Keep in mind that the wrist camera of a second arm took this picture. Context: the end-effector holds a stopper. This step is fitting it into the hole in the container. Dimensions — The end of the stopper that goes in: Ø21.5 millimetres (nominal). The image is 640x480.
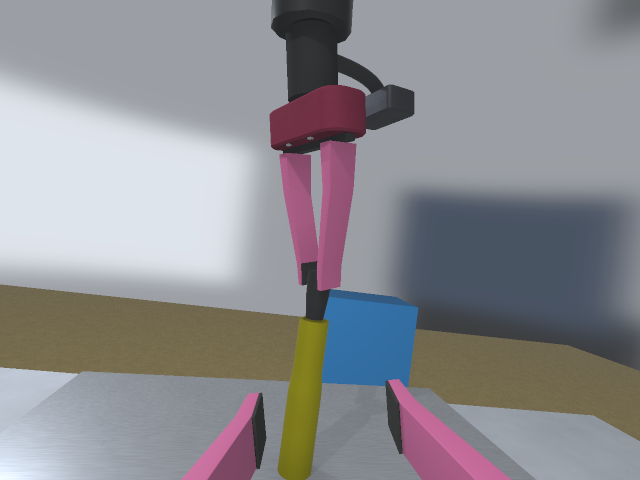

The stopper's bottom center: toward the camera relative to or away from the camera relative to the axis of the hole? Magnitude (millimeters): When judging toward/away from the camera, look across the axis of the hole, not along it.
Hard to tell from this view: probably between 15.0 mm toward and 4.0 mm away. A closer look or another angle would help.
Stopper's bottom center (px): (314, 318)
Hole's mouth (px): (314, 319)
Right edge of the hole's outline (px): (325, 321)
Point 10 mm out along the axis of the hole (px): (315, 308)
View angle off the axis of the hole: 78 degrees
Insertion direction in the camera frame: [-0.13, 0.99, -0.01]
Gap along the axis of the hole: 1.1 mm
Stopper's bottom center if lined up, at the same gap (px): (314, 318)
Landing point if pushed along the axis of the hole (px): (314, 319)
